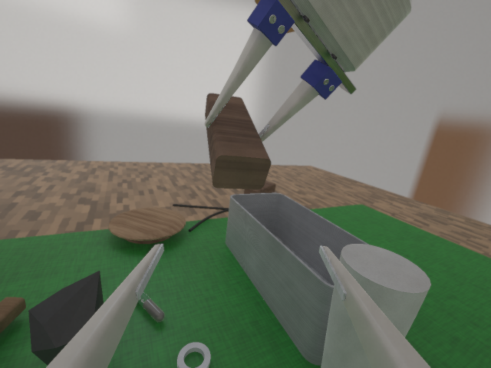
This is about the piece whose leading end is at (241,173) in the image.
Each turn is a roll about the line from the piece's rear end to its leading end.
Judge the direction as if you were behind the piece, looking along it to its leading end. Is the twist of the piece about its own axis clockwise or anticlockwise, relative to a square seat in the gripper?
clockwise

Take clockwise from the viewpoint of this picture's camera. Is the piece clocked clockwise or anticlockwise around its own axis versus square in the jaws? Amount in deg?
28.4° anticlockwise

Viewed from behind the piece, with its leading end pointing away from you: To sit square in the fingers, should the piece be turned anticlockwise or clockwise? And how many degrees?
28.4° anticlockwise

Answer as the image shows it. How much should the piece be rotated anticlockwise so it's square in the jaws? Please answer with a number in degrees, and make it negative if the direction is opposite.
-28.4
